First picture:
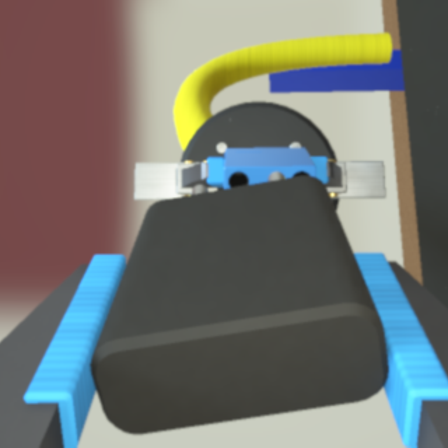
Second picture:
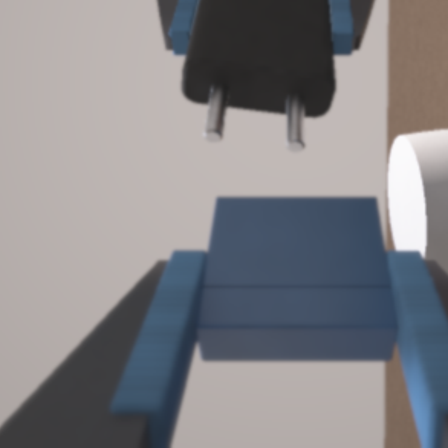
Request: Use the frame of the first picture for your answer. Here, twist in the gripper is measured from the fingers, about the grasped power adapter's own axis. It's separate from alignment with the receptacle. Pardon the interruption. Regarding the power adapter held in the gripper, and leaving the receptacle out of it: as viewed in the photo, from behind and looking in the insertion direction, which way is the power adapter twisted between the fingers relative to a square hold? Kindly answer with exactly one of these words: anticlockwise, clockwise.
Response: anticlockwise
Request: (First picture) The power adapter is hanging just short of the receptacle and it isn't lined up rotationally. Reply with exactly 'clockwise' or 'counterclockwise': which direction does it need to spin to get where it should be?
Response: clockwise
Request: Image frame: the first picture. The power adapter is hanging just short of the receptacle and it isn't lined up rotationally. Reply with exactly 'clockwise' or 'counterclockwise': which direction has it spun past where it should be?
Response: counterclockwise
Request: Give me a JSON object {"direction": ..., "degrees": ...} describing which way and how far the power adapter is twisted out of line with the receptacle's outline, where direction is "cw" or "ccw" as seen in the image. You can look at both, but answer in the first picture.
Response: {"direction": "ccw", "degrees": 10}
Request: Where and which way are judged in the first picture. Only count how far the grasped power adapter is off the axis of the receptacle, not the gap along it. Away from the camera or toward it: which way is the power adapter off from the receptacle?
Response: toward
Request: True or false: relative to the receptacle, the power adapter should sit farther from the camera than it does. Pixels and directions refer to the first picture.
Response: True
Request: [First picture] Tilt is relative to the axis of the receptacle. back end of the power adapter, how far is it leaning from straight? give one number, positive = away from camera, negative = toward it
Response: +6°
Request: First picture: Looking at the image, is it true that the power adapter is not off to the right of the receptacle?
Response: Yes
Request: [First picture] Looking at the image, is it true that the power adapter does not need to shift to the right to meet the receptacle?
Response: No
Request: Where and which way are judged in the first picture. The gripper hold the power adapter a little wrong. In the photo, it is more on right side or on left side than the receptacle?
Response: Left side
